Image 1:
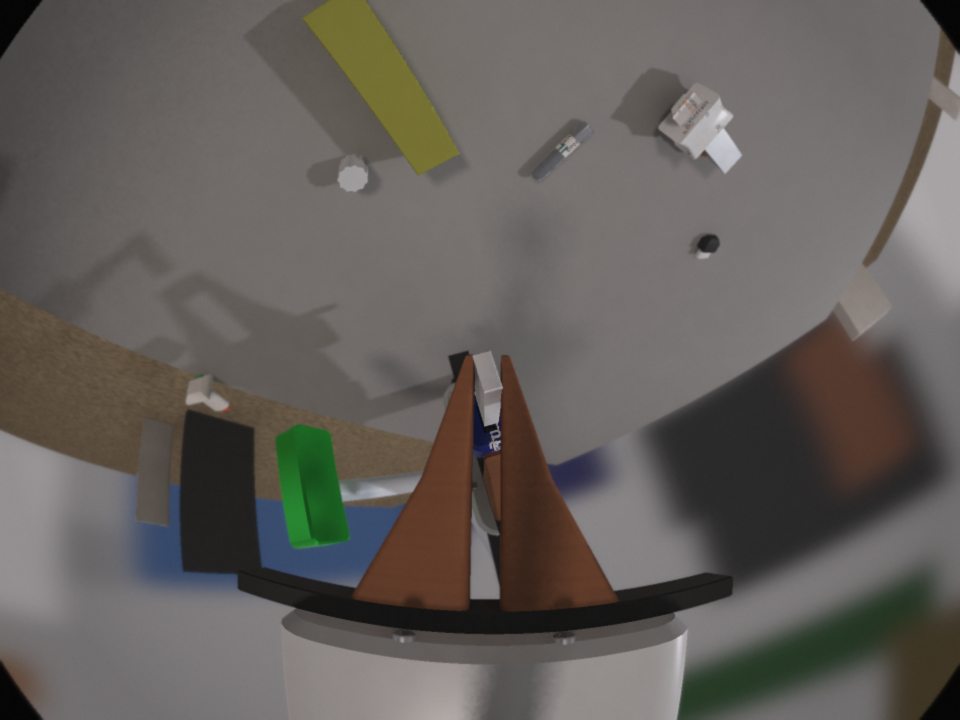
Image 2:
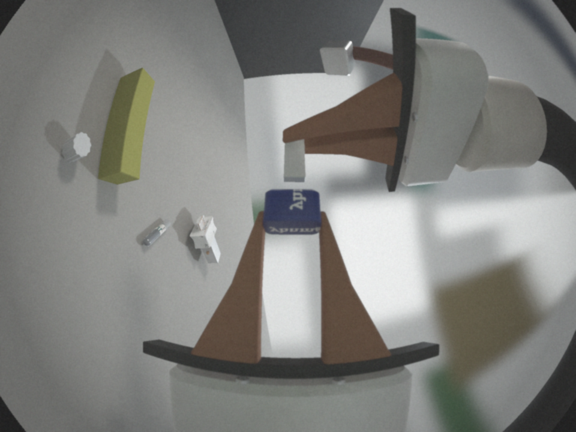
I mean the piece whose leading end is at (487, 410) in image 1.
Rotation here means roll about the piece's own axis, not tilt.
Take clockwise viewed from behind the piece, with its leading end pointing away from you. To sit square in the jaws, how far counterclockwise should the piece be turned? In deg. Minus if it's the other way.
-17
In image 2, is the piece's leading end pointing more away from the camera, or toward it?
toward
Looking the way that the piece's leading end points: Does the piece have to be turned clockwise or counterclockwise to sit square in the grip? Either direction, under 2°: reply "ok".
clockwise
